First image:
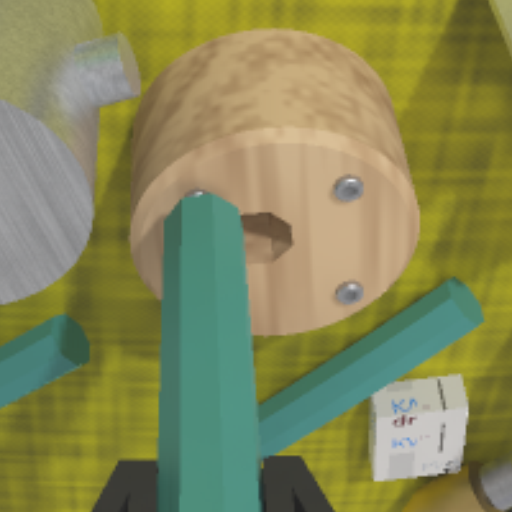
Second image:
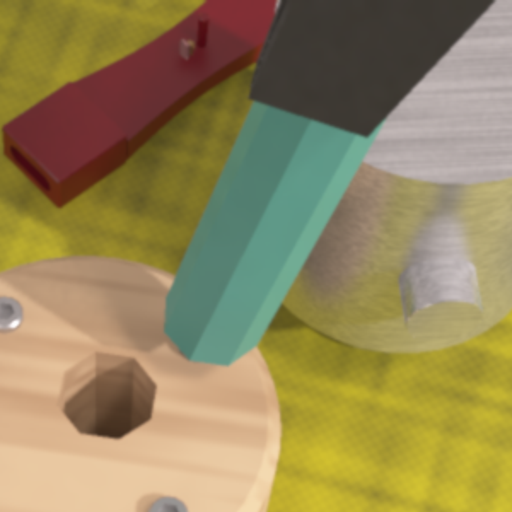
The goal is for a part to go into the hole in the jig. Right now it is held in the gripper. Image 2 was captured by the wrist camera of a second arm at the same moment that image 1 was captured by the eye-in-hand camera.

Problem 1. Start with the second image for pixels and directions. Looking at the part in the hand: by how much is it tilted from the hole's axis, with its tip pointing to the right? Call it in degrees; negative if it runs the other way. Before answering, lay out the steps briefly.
Tip at [211, 322]
30 mm back along its center line: [274, 197]
If it were straight, that would be at [227, 187]
The difference has a component of 47.5 px to the right
At about 8.62 px/mm, that's 47.5 / 8.62 = 5.5 mm
Its back end leans asin(5.5 / 30) = 11° that way, so its tip points to the left
Final answer: -11
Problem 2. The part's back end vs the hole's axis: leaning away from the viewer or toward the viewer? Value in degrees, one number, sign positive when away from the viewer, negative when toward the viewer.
-1
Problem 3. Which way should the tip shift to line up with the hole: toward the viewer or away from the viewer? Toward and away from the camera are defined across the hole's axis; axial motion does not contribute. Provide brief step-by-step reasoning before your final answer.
The second image: tip at [211, 322], hole at [107, 395]
The first image: tip at [204, 226], hole at [256, 239]
Let g be the gap along the axis, d the offset away from the second image's camera, and s the offset to the right in the second image
s ≈ 13.1 mm
In the second image it looks 9.9 mm out along the axis: 0.48 g + 0.87 d - 0.05 s = 9.9
In the first image it looks -2.9 mm out along the axis: 0.7 g + 0.06 d - 0.71 s = -2.9
Solving: g = 8.5 mm, d = 7.4 mm
Final answer: Toward
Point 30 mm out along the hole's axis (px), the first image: [268, 367]
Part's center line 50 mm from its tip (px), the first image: [209, 430]
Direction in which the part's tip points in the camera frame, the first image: [0.00, -0.36, 0.93]
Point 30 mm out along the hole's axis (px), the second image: [109, 273]
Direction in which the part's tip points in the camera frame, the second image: [-0.19, 0.40, 0.90]
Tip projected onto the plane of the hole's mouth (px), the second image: [207, 354]
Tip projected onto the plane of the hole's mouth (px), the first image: [202, 192]
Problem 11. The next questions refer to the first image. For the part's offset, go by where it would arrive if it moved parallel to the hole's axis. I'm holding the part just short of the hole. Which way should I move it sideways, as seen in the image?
Right.
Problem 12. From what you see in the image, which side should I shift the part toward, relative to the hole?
The right
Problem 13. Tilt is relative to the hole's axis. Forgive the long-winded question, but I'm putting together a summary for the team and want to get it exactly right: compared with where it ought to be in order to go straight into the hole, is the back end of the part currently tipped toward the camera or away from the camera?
Toward
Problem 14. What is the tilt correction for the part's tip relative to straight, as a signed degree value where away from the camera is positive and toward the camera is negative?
-11°
